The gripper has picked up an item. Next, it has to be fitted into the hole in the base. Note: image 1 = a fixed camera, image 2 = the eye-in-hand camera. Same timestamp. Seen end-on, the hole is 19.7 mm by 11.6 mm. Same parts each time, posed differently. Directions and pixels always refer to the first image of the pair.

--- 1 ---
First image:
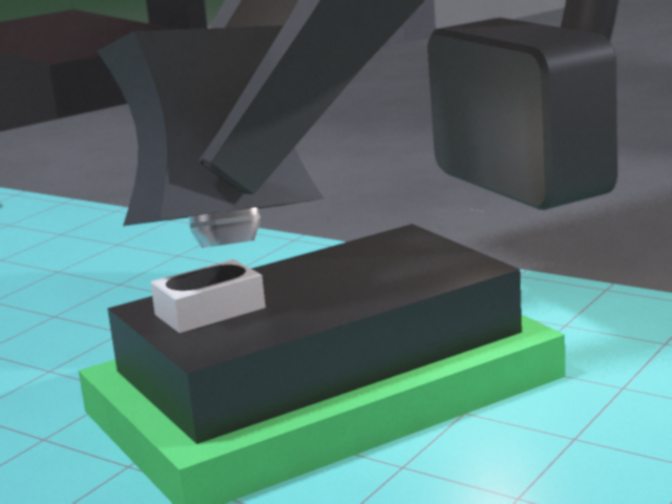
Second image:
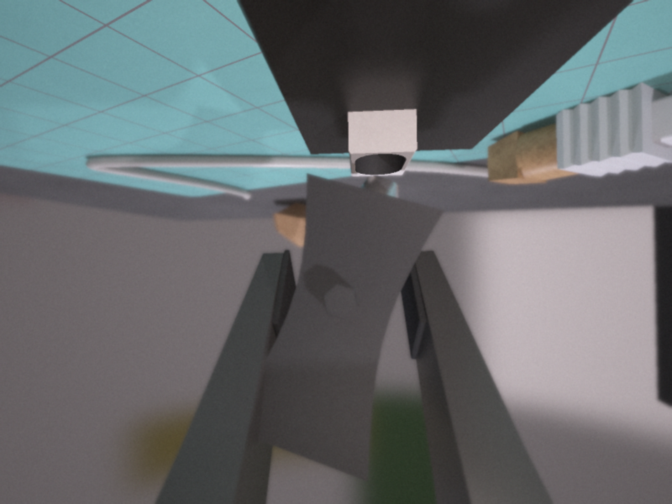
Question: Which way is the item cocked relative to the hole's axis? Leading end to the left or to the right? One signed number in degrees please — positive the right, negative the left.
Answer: +1
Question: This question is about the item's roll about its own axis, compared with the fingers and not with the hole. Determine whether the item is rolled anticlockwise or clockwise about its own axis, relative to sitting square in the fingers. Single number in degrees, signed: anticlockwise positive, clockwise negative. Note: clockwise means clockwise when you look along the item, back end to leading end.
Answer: +3
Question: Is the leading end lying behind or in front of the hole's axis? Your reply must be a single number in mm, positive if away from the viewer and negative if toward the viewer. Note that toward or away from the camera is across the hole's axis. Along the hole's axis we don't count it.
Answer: +3
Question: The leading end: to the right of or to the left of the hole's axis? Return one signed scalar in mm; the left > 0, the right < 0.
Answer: -6
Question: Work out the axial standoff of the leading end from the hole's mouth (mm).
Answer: 7 mm

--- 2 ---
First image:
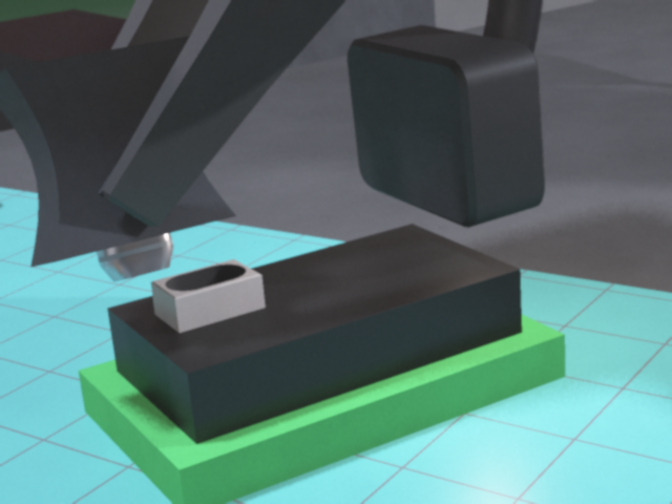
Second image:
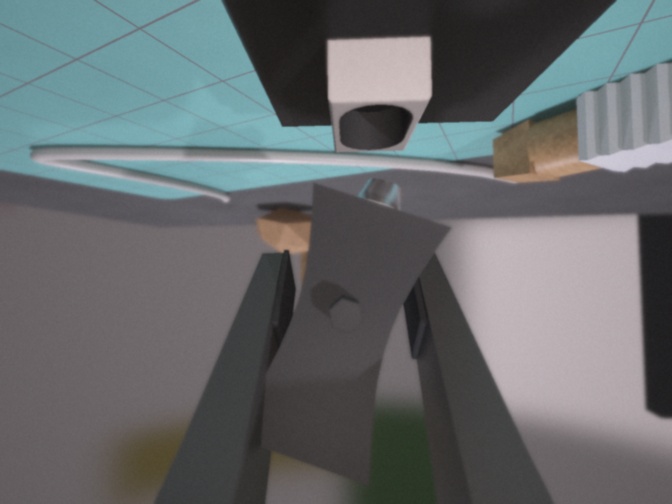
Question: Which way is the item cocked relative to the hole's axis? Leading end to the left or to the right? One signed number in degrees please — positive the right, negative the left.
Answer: +7
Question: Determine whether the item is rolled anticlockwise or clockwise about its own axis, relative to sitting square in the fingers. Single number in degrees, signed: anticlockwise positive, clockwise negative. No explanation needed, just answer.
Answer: 0
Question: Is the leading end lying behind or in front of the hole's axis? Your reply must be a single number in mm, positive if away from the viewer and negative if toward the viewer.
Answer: -9
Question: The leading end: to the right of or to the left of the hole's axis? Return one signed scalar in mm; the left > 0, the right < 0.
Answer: +14
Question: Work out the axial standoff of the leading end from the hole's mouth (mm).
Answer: 6 mm

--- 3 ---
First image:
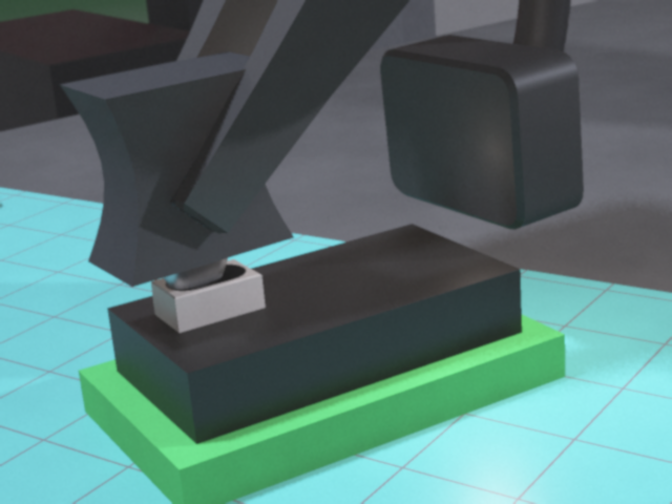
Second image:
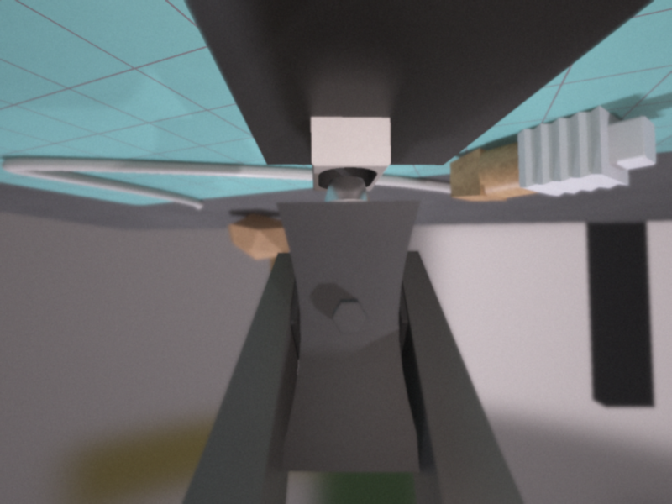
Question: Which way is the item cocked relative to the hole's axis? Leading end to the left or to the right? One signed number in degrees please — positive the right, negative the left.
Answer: 0
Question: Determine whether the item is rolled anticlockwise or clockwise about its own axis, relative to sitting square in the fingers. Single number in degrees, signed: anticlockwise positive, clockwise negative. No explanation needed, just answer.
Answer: 0
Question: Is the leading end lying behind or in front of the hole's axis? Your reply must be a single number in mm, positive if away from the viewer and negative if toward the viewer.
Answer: -1
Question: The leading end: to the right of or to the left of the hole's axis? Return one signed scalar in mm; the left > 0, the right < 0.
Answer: +2
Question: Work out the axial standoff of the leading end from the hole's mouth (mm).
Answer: 0 mm
